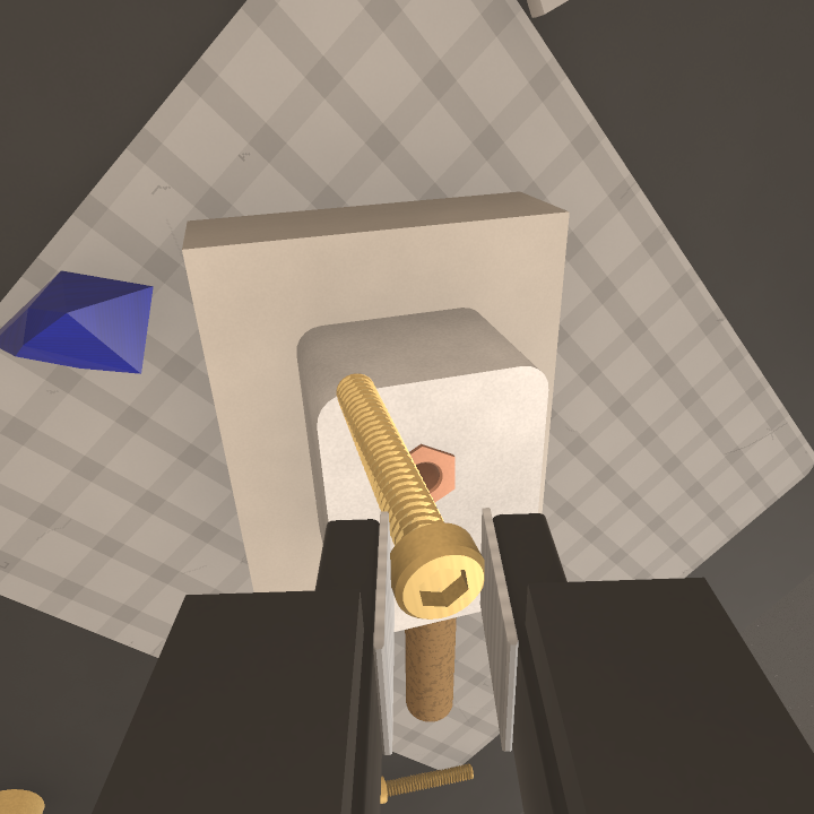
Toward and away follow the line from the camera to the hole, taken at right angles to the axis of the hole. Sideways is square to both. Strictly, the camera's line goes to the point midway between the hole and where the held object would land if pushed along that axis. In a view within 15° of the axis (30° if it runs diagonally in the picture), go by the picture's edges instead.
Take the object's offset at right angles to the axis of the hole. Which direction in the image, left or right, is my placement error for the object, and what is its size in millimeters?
Left, 5.2 mm

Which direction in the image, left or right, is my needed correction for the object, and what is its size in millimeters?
Right, 5.2 mm

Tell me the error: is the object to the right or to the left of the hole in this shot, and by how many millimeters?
To the left, 5.2 millimeters

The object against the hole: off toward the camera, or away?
toward the camera

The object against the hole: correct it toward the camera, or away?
away
